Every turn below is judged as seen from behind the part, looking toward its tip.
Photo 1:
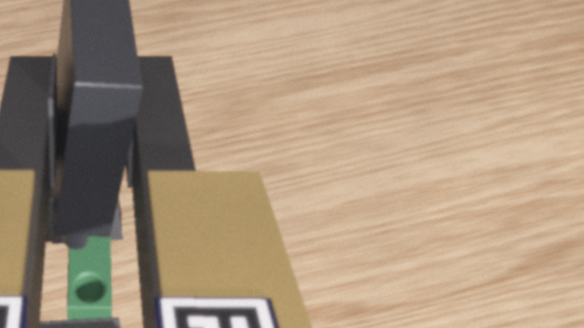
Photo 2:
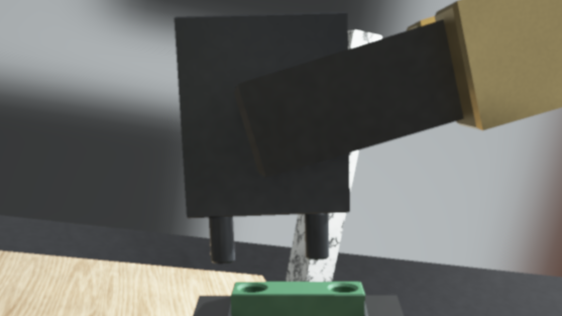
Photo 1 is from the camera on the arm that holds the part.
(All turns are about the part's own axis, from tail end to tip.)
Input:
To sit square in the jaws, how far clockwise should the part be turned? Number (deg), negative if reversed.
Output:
3
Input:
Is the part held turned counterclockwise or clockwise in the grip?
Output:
counterclockwise
